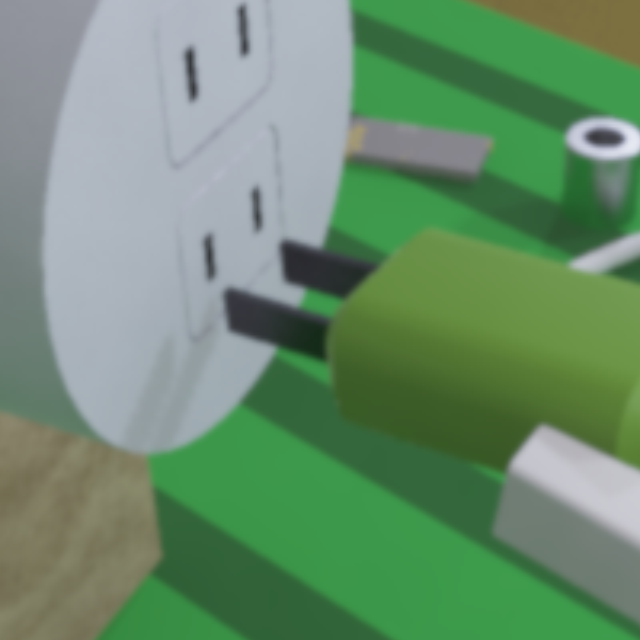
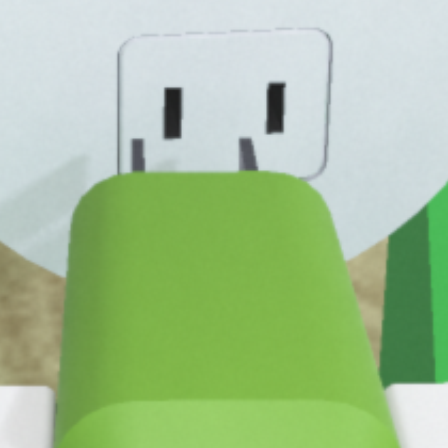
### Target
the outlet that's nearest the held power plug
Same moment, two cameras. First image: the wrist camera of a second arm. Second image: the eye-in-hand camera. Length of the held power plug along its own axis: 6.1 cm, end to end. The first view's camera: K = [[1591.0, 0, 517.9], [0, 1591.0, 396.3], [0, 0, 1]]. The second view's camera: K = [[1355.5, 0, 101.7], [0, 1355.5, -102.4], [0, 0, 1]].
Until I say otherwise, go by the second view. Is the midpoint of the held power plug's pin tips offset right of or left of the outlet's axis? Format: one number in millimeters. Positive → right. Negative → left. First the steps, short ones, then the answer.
Tip at [191, 161], outlet at [224, 110]
Gap along the axis ≈ 5.5 mm
Pushed straight in, it lands at [184, 138]
Its miss has a component of 46.9 px left
Scale that way ≈ 8.17 px/mm
Offset = 46.9 / 8.17 = 5.7 mm
So: -5.7
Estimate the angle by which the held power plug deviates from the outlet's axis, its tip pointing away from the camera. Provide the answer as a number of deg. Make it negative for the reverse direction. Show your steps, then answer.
If it were straight, the held power plug would be seen about 31° from end-on
It's seen about 27° from end-on
Its rear end leans 31 - 27 = 4° towards the camera, so its tip points away from the camera
So: 4
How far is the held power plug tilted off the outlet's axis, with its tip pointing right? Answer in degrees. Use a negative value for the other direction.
5
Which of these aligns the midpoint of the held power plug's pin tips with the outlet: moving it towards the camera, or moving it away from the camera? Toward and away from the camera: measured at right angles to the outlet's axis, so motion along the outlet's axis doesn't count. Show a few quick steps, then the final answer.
The second view: tip at [191, 161], outlet at [224, 110]
The first view: tip at [254, 283], outlet at [233, 232]
Let g be the gap along the axis, d the offset away from the second view's camera, and s the offset to the right in the second view
s ≈ -5.7 mm
In the second view it looks 4.1 mm out along the axis: 0.5 g + 0.87 d + 0.03 s = 4.1
In the first view it looks 4.2 mm out along the axis: 0.9 g + 0.36 d + 0.25 s = 4.2
Solving: g = 5.6 mm, d = 1.7 mm
So: towards
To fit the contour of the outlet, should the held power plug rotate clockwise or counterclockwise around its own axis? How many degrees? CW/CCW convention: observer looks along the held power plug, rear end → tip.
0°
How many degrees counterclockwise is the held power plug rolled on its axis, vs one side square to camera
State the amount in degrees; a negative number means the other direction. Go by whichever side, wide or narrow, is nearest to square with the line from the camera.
-6
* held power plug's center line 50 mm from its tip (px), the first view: [599, 387]
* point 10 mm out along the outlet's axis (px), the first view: [301, 250]
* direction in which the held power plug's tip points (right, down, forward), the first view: [-0.89, -0.28, 0.37]
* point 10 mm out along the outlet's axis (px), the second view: [239, 151]
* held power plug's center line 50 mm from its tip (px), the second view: [220, 436]
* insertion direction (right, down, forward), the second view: [-0.09, -0.32, 0.94]
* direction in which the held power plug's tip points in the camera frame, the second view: [0.01, -0.27, 0.96]
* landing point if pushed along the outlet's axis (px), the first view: [217, 273]
